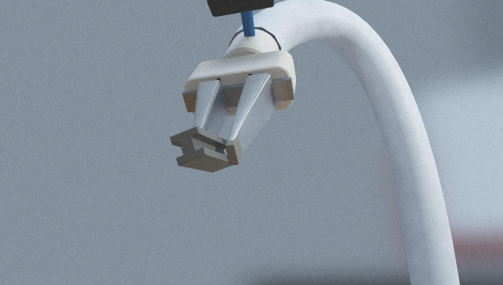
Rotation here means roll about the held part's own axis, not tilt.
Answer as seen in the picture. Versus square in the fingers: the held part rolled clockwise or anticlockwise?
anticlockwise
